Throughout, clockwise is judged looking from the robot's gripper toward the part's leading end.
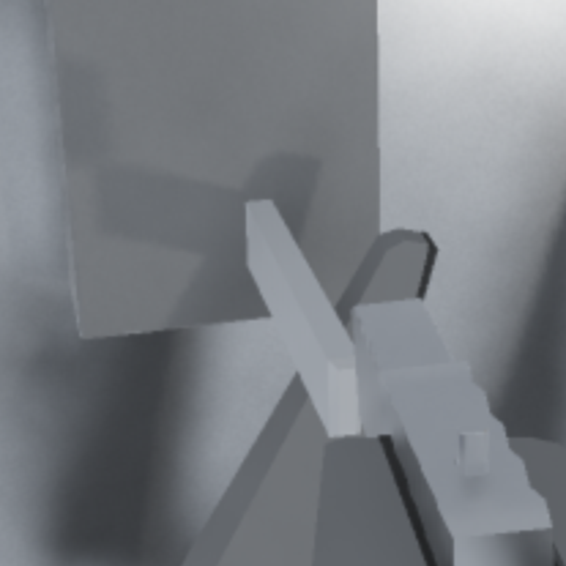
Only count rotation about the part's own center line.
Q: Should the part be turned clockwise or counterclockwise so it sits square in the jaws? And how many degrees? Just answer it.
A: 8° clockwise
